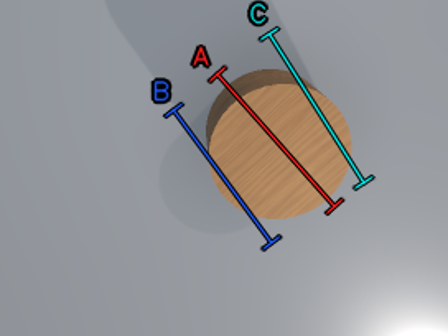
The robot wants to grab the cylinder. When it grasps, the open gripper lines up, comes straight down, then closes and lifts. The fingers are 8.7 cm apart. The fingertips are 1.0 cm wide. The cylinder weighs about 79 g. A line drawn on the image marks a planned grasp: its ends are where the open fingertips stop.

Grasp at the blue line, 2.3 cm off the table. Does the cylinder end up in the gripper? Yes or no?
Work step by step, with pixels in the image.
Open fingertips: [173, 110] and [271, 242]
Way in: clear.
The fingers overlap it by 1.8 cm from their tips.
They meet a corner or a slope.
That's too steep for friction to hold.
Answer: No
